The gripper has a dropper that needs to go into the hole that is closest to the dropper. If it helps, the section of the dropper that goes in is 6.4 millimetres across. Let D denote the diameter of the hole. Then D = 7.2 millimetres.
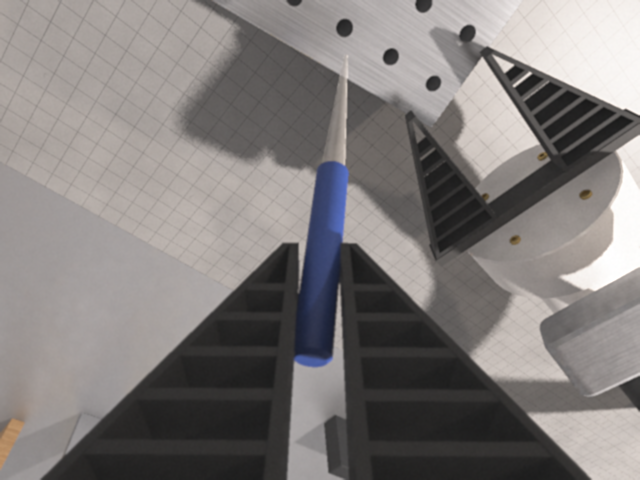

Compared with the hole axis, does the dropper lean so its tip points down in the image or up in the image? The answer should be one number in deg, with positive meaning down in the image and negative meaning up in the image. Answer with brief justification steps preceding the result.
Tip at [345, 56]
50 mm back along its center line: [334, 157]
If it were straight, that would be at [370, 104]
The difference has a component of 56.6 px down in the image
At about 3.73 px/mm, that's 56.6 / 3.73 = 15.2 mm
Its back end leans asin(15.2 / 50) = 18° that way, so its tip points up in the image
=> -18

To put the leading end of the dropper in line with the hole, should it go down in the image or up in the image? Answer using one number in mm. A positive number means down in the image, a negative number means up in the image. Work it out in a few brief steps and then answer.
Tip at [345, 56], hole at [344, 28]
Gap along the axis ≈ 40.7 mm
Pushed straight in, it lands at [334, 32]
Its miss has a component of 4.5 px down in the image
Scale that way ≈ 2.65 px/mm
Offset = 4.5 / 2.65 = 1.7 mm
=> -1.7

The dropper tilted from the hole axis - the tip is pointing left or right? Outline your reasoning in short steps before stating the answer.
Tip at [345, 56]
50 mm back along its center line: [334, 157]
If it were straight, that would be at [370, 104]
The difference has a component of 32.2 px left
At about 3.87 px/mm, that's 32.2 / 3.87 = 8.3 mm
Its back end leans asin(8.3 / 50) = 10° that way, so its tip points right
=> Right

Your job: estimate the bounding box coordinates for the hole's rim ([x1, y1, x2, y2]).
[336, 18, 353, 37]

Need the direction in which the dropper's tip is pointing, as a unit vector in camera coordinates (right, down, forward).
[0.10, -0.80, 0.60]
